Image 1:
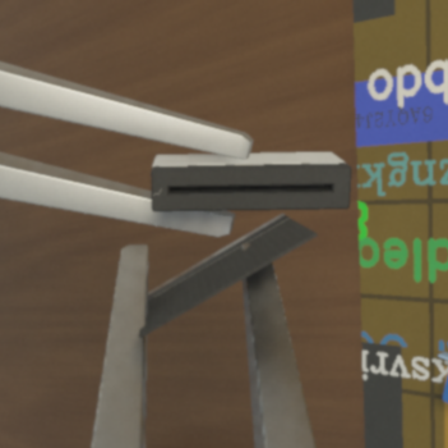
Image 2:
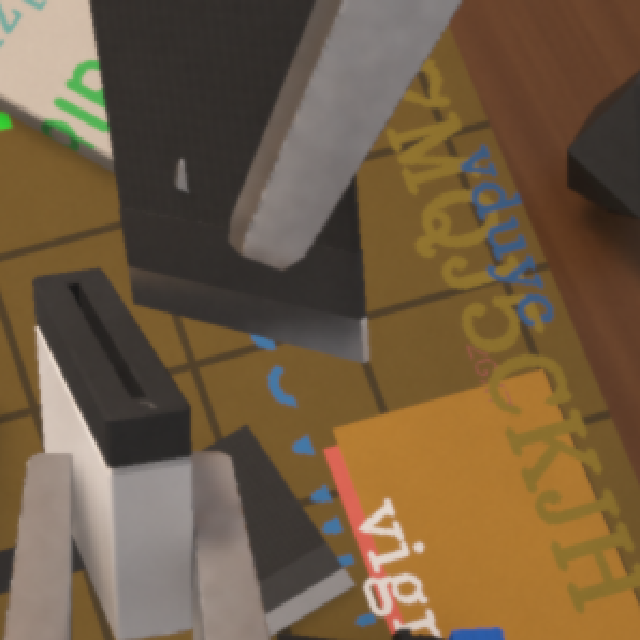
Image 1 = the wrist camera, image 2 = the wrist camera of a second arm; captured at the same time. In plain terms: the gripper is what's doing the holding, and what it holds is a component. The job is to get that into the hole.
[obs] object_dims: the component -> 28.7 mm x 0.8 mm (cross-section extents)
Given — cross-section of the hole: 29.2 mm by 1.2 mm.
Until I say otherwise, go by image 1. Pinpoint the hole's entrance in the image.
(250, 189)
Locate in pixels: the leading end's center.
(214, 255)
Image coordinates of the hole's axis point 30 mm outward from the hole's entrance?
(263, 219)
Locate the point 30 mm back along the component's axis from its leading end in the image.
(223, 278)
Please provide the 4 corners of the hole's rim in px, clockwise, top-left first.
(168, 187), (332, 184), (332, 191), (169, 194)
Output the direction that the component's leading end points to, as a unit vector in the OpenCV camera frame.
[0.05, -0.21, 0.98]
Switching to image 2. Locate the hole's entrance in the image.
(103, 333)
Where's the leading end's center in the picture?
(242, 329)
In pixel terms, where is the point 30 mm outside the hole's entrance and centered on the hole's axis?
(88, 8)
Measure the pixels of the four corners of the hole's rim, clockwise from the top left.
(67, 282), (78, 280), (147, 395), (133, 397)
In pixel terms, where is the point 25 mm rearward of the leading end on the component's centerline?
(212, 57)
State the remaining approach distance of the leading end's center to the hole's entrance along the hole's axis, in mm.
1.2 mm
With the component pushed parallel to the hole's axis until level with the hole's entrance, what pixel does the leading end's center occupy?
(242, 341)
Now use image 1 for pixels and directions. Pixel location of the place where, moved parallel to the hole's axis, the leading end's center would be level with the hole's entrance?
(214, 254)
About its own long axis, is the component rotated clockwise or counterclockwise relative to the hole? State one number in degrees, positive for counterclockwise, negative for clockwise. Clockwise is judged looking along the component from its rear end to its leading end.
+30
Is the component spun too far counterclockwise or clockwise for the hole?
Counterclockwise
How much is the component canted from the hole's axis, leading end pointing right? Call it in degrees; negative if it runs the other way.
-1
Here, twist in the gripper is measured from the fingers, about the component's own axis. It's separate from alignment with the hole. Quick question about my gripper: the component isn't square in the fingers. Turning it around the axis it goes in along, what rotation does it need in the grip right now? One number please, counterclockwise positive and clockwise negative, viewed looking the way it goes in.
-30°
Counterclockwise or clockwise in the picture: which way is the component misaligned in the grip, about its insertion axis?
counterclockwise
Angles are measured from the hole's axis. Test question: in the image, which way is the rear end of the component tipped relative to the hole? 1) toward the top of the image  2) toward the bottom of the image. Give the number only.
1
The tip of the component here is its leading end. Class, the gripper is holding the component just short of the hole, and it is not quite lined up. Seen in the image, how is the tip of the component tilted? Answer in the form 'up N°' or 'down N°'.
down 6°
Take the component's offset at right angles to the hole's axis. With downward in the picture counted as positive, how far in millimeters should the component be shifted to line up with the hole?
-12.0 mm
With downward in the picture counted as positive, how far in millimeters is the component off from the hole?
+12.0 mm
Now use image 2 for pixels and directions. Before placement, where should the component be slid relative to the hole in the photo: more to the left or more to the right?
It should be slid more to the left.
